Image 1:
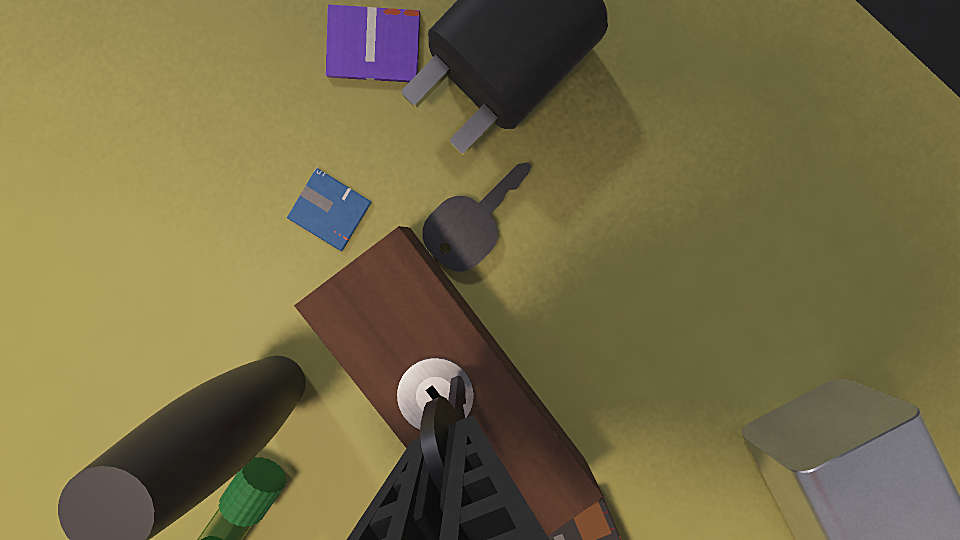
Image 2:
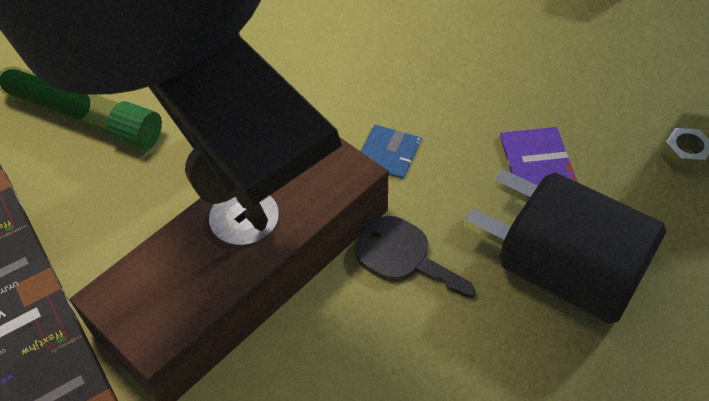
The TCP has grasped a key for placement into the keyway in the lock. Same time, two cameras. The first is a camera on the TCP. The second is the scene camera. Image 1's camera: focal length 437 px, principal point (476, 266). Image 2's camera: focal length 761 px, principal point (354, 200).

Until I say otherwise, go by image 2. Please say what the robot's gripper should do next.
Tilt the key's back end 10° right, pivoting on its tip. Turn it 11° counterclockwise, as seen from its back end. Shift the key 4.9 mm left and 8.1 mm away from the camera. Then guide it straight in.
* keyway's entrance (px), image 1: (435, 395)
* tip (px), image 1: (459, 380)
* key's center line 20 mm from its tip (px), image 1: (456, 417)
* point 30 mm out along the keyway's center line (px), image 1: (424, 440)
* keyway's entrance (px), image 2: (243, 215)
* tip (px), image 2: (261, 227)
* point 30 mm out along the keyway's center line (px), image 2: (230, 159)
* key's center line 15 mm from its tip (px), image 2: (248, 202)
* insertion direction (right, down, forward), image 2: [0.02, 0.60, 0.80]
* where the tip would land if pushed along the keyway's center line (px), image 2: (262, 230)
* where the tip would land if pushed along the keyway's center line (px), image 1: (459, 378)
